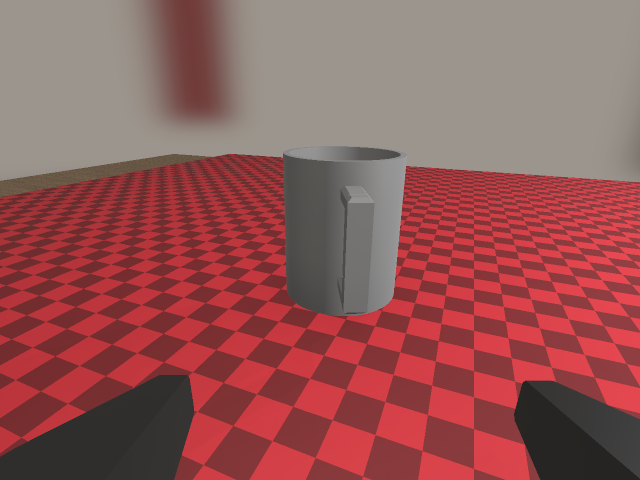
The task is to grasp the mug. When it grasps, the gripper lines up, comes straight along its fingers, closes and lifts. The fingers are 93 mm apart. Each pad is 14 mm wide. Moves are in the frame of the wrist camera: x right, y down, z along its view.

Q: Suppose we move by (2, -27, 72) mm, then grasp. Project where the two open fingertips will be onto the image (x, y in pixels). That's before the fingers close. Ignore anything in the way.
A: (250, 273) and (440, 276)

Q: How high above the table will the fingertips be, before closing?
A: 39 mm

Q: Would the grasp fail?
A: No
